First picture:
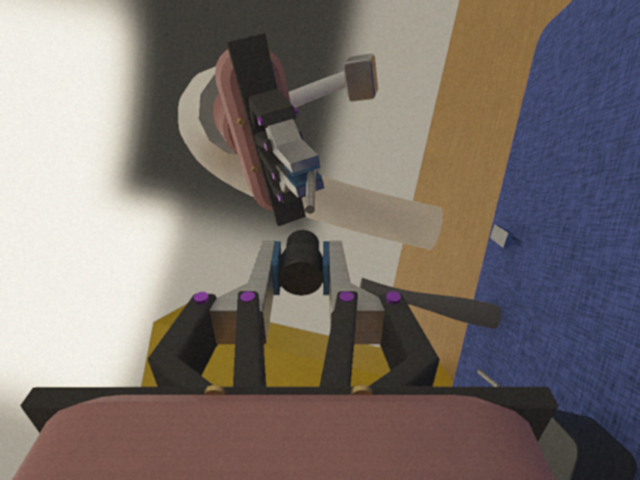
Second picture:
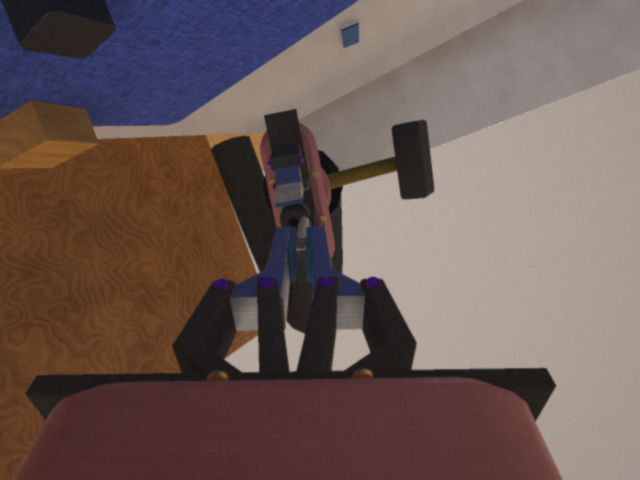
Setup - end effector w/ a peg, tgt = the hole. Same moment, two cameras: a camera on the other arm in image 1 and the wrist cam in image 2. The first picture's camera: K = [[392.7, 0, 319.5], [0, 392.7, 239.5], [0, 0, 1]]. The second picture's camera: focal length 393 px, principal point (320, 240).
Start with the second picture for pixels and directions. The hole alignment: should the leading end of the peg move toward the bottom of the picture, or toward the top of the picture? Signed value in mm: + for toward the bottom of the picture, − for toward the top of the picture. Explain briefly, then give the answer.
Leading end at (304, 221), hole at (293, 222)
Gap along the axis ≈ 16.8 mm
Pushed straight in, it lands at (305, 214)
Its miss has a component of 7.3 px toward the top of the picture
Scale that way ≈ 1.8 px/mm
Offset = 7.3 / 1.8 = 4.1 mm
=> 4.1
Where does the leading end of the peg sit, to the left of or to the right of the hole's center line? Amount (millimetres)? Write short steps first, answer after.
Leading end at (304, 221), hole at (293, 222)
Gap along the axis ≈ 16.8 mm
Pushed straight in, it lands at (305, 214)
Its miss has a component of 12.1 px to the right
Scale that way ≈ 1.83 px/mm
Offset = 12.1 / 1.83 = 6.6 mm
=> right, 6.6 mm
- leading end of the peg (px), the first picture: (310, 209)
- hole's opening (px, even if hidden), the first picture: (302, 243)
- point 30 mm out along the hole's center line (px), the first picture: (305, 209)
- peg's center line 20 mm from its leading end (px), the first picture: (310, 189)
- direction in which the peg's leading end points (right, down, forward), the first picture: [0.00, 0.56, -0.83]
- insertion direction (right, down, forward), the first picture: [0.00, 0.56, -0.83]
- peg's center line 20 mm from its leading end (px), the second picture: (303, 229)
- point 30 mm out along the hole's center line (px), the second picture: (289, 234)
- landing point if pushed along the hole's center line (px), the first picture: (309, 229)
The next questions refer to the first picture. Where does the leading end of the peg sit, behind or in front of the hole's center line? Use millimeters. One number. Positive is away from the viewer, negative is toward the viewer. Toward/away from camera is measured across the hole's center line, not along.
-7.4
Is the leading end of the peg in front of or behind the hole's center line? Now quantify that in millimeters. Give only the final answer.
in front, 7.4 mm
